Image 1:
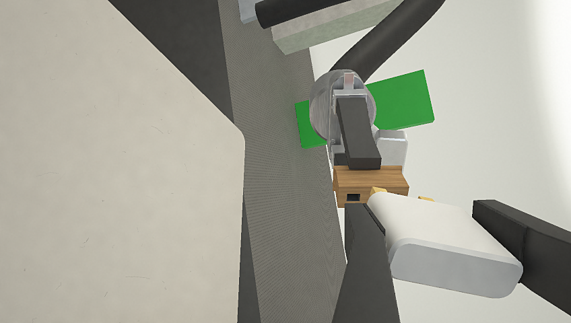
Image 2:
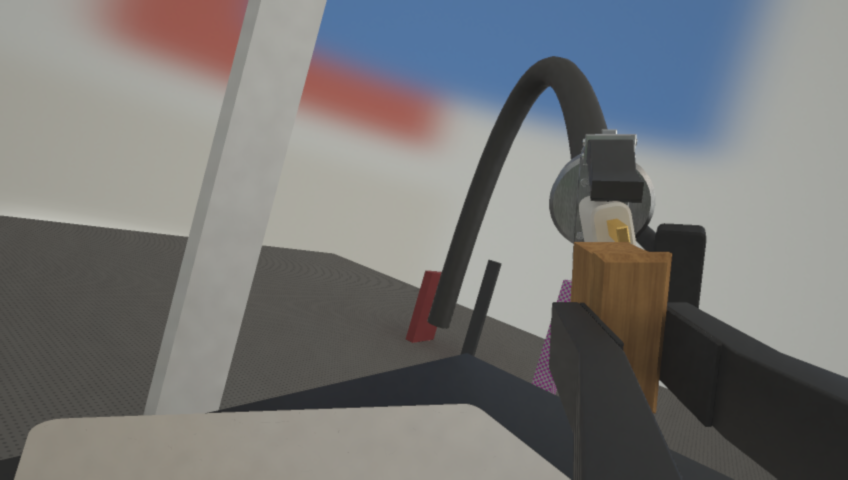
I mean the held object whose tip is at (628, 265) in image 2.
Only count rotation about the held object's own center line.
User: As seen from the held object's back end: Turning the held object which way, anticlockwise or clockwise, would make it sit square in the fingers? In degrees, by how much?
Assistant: 13 degrees anticlockwise
